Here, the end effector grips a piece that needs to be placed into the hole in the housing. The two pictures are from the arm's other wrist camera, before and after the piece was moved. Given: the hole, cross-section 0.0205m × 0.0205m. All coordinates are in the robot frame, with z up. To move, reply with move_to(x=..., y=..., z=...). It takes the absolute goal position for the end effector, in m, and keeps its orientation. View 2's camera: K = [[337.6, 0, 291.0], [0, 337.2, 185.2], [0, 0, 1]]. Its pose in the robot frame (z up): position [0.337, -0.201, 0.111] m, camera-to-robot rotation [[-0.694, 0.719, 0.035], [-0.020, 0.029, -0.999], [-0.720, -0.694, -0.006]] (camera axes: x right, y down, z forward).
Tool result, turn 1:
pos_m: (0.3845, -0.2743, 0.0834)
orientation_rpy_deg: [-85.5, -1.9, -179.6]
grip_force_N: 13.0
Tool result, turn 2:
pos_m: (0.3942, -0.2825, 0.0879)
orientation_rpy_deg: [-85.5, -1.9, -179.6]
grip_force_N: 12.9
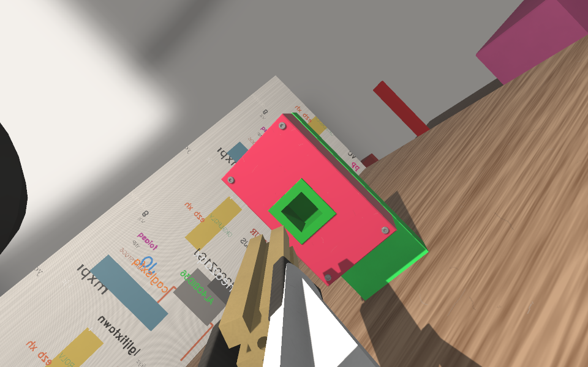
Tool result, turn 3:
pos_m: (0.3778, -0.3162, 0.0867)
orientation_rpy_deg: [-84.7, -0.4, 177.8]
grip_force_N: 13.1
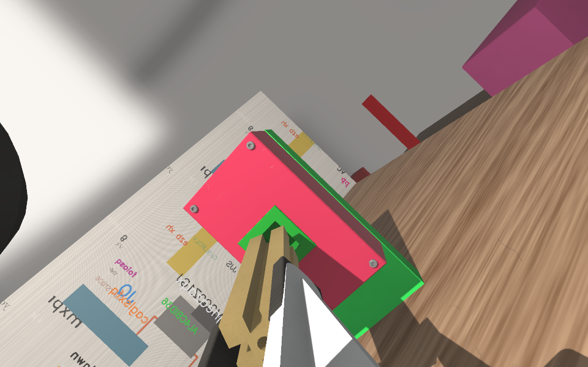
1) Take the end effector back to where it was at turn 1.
move_to(x=0.3845, y=-0.2743, z=0.0834)

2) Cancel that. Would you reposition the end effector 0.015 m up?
move_to(x=0.3778, y=-0.3162, z=0.1017)

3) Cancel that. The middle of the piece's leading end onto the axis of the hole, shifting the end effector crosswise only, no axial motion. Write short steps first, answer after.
Now at (0.3778, -0.3162, 0.0867)
Move by (0.0024, -0.0005, -0.0006)
x: 0.3778 + 0.0024 = 0.3802
y: -0.3162 - 0.0005 = -0.3167
z: 0.0867 - 0.0006 = 0.0861
=> move_to(x=0.3802, y=-0.3167, z=0.0861)

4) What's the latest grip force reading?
13.1 N
